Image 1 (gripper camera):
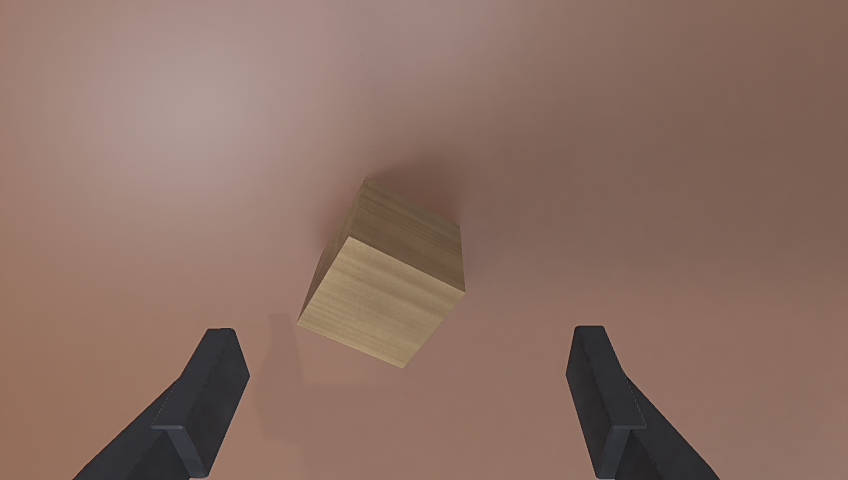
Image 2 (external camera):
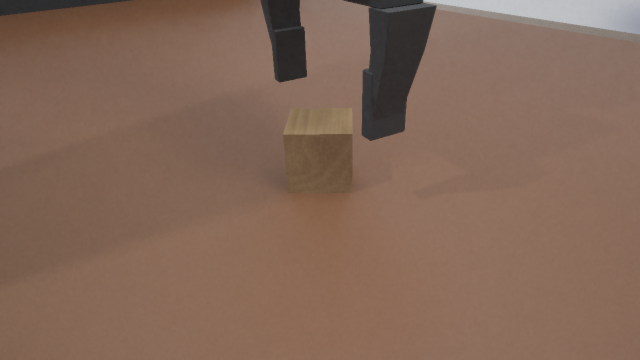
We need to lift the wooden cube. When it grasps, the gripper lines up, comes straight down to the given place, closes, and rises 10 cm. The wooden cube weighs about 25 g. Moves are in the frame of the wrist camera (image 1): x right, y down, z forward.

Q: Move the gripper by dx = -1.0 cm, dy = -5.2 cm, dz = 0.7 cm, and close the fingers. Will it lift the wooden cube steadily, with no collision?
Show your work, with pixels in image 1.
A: Open fingertips: (218, 172) and (526, 167)
Their height above the table: 0.7 cm
Way in: clear.
The fingers overlap it by 2.8 cm from their tips.
They meet a corner or a slope.
That's too steep for friction to hold.
Answer: No
